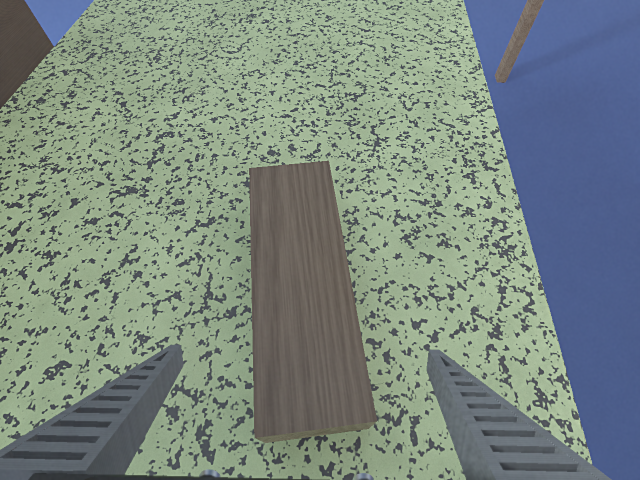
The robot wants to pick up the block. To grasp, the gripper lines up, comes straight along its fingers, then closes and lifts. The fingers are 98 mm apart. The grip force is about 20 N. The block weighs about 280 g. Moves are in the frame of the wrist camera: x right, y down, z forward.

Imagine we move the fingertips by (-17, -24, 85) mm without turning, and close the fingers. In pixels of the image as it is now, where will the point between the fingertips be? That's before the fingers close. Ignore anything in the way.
(283, 275)

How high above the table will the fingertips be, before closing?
40 mm

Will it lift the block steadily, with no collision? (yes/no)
yes
